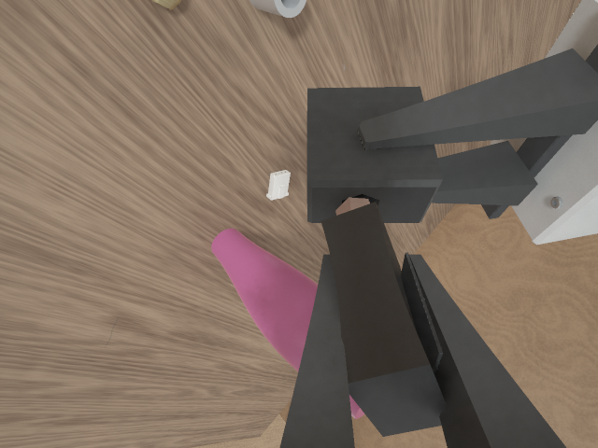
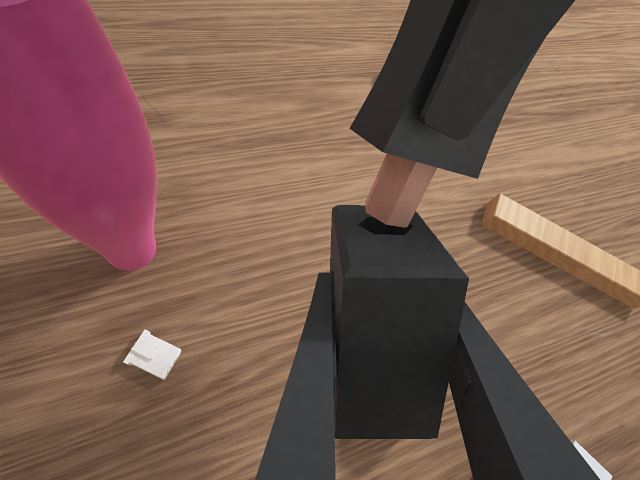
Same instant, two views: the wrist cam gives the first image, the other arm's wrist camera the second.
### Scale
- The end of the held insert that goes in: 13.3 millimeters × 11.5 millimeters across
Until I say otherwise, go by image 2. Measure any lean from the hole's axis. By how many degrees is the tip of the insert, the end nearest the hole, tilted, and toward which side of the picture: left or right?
19° to the left
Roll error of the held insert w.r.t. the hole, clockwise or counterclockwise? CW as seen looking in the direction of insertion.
Counterclockwise
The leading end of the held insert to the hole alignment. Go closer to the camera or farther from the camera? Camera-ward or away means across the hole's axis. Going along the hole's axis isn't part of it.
Closer
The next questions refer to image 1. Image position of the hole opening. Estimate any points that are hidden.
x=359, y=206
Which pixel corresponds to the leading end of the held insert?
x=354, y=210
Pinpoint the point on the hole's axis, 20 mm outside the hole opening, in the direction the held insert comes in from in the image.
x=364, y=258
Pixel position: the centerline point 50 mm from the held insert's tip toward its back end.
x=387, y=342
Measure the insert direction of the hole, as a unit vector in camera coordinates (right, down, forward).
[0.02, -0.86, 0.52]
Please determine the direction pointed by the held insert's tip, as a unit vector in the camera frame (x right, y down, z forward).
[-0.03, -0.65, 0.76]
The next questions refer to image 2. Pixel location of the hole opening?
x=385, y=225
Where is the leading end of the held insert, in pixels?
x=385, y=215
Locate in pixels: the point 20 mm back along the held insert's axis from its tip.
x=419, y=142
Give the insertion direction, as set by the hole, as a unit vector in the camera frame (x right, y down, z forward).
[-0.02, 0.92, 0.39]
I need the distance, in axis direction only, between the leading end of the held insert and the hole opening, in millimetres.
2.0 mm
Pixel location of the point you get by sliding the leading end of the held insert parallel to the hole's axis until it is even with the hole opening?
x=384, y=222
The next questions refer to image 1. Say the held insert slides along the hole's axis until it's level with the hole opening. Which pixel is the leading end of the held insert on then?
x=354, y=206
